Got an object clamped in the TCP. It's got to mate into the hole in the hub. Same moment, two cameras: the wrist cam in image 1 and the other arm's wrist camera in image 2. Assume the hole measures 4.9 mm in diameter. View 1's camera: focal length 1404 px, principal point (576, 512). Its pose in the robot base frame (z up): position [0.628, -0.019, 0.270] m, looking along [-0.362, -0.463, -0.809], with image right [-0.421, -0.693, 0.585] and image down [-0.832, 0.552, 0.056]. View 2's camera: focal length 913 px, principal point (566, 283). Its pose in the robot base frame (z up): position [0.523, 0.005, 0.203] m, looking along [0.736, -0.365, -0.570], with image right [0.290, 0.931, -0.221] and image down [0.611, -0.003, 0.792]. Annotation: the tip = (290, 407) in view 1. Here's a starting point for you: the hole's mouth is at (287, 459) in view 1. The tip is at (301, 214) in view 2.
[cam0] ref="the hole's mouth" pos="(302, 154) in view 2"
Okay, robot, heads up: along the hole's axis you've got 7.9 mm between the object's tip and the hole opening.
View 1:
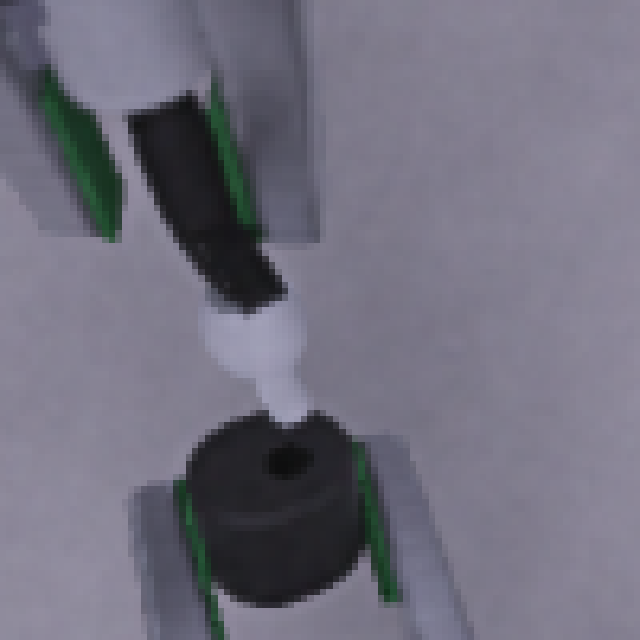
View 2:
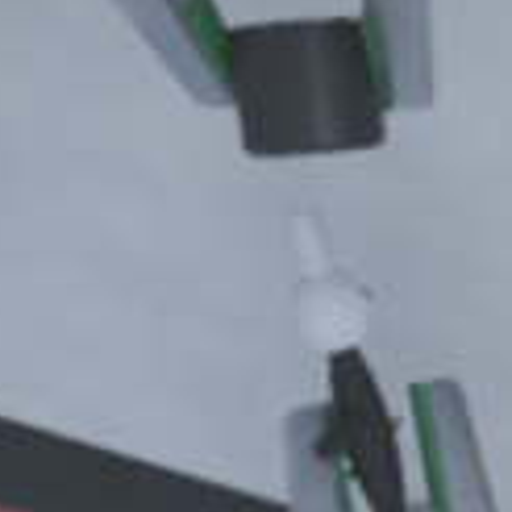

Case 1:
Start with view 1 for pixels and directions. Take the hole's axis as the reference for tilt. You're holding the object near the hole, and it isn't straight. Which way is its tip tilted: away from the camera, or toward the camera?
away

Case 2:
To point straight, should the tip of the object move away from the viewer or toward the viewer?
toward

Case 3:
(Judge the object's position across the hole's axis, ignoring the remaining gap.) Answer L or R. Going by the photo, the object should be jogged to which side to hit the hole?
L

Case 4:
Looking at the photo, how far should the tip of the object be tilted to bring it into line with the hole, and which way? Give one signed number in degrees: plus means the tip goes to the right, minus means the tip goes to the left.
-9°

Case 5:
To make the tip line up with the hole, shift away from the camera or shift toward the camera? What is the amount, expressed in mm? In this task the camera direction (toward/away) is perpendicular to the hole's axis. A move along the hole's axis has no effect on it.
0 mm
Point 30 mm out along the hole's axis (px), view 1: (250, 250)
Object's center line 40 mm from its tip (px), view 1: (160, 105)
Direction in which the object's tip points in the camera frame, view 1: [0.09, 0.54, 0.84]
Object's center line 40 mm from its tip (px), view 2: (384, 490)
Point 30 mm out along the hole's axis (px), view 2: (332, 373)
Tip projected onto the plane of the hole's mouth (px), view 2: (293, 154)
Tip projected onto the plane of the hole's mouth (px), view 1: (298, 455)

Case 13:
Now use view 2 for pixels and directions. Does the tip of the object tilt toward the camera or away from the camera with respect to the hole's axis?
Away

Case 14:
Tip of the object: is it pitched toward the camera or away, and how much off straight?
Away, 3°
